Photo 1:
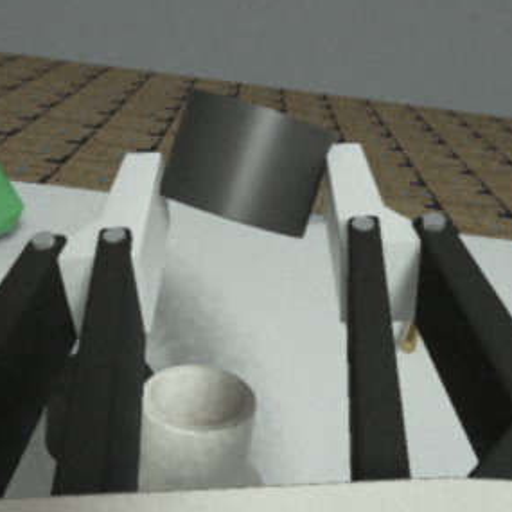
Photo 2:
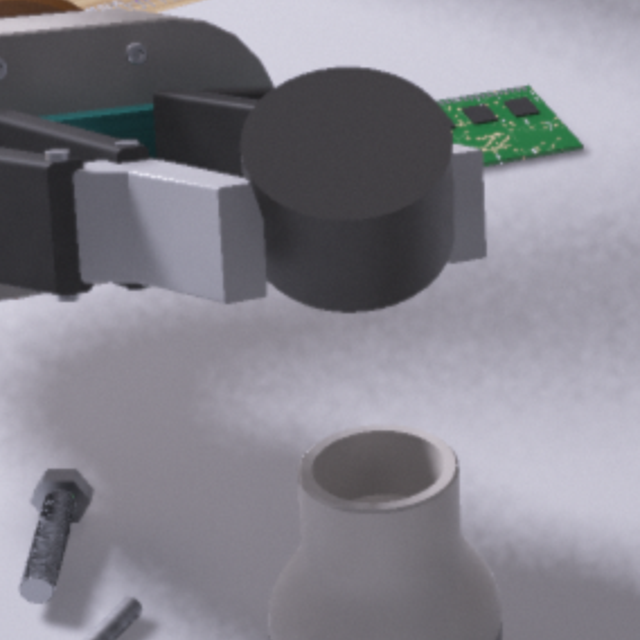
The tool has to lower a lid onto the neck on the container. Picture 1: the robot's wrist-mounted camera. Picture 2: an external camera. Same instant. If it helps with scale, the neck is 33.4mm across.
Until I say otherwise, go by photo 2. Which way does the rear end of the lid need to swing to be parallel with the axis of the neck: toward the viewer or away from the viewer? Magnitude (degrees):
20.3 degrees away
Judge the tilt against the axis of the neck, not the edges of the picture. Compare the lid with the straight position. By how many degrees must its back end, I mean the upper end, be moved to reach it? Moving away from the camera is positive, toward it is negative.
+20.3°
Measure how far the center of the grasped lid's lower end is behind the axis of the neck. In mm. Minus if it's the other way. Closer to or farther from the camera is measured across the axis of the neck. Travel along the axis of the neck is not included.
-0.8
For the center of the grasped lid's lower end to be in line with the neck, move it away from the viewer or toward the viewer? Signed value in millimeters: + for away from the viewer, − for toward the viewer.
0.8
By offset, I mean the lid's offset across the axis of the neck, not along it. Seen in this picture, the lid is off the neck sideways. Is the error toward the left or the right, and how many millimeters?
Toward the left, 2.9 mm
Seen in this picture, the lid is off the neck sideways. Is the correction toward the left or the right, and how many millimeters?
Toward the right, 2.9 mm
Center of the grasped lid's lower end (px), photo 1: (230, 215)
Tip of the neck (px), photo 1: (198, 395)
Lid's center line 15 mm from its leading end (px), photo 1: (247, 160)
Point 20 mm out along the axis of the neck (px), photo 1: (206, 333)
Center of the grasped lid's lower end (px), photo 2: (352, 236)
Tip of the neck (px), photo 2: (378, 466)
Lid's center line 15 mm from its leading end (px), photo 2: (349, 185)
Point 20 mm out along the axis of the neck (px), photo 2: (374, 385)
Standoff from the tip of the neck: 55.6 mm
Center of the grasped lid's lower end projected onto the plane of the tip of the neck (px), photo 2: (364, 468)
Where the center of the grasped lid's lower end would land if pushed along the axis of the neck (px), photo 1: (208, 398)
